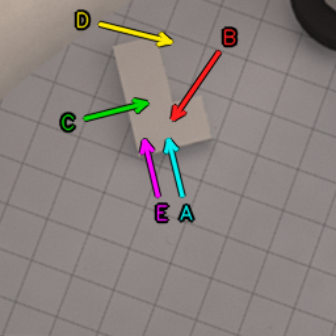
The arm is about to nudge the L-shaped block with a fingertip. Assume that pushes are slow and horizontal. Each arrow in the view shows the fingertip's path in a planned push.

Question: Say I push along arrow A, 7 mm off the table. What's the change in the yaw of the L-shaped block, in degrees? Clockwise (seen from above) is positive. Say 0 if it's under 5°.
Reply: 0
